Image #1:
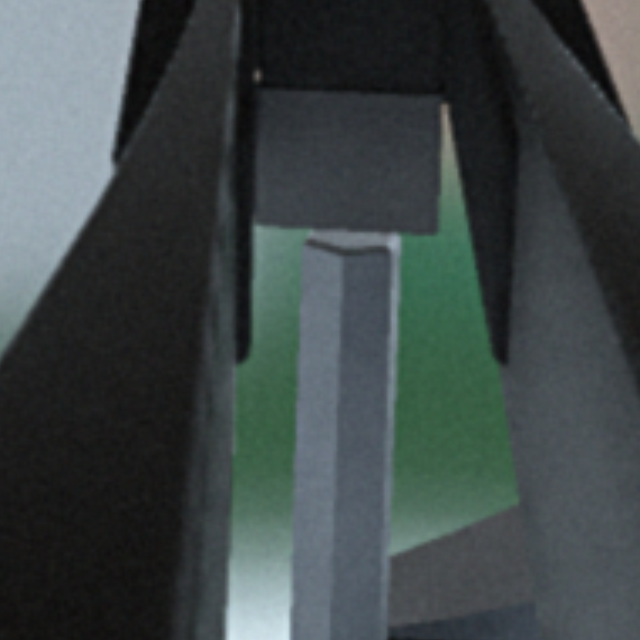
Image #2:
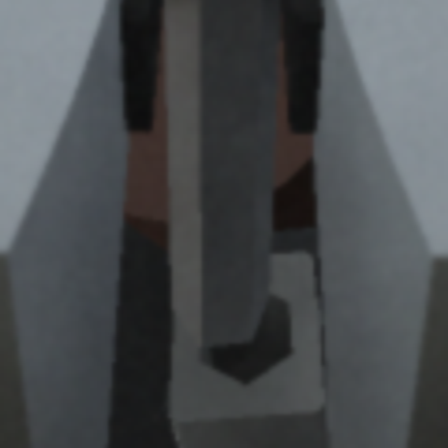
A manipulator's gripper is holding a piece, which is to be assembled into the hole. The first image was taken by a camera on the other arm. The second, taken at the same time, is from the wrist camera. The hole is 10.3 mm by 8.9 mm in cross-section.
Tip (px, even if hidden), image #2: (220, 306)
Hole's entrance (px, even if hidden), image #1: (349, 196)
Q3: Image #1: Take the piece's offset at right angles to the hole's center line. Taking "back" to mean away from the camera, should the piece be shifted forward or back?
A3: forward
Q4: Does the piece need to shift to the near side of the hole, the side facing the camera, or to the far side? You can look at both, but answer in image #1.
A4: near
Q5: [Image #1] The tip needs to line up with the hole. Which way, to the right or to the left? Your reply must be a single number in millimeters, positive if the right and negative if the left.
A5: 0
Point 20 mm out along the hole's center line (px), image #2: (218, 189)
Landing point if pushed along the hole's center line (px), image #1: (353, 188)
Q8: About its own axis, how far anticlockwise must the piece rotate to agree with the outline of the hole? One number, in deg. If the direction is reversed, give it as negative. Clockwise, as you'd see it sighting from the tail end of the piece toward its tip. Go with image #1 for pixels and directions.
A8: 22
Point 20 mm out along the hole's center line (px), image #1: (343, 405)
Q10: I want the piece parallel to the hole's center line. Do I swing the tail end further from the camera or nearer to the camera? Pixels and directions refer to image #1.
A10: Further
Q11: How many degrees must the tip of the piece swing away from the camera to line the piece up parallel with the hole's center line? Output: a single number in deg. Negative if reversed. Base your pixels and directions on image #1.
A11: -8
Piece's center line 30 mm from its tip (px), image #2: (222, 70)
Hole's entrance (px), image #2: (245, 331)
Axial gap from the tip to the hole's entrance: 4 mm
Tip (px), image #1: (352, 234)
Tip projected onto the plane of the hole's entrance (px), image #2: (226, 335)
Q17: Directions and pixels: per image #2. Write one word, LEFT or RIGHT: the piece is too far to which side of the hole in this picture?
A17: LEFT
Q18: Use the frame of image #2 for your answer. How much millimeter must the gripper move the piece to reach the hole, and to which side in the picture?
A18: 2 mm to the right
